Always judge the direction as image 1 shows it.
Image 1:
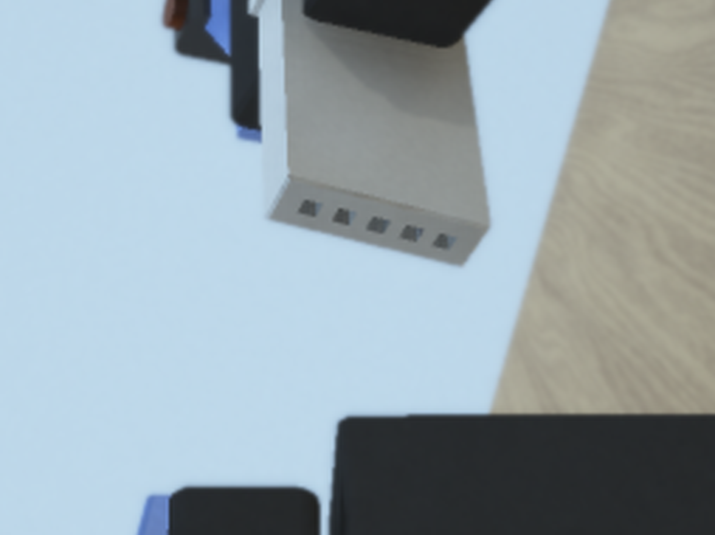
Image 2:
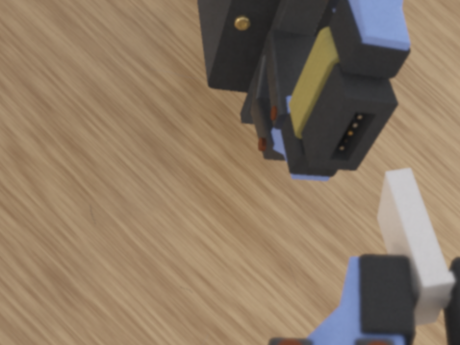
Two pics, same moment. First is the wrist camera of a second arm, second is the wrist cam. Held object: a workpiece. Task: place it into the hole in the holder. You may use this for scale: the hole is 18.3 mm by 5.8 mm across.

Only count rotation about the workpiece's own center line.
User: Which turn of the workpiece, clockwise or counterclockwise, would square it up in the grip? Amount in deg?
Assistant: 1° clockwise
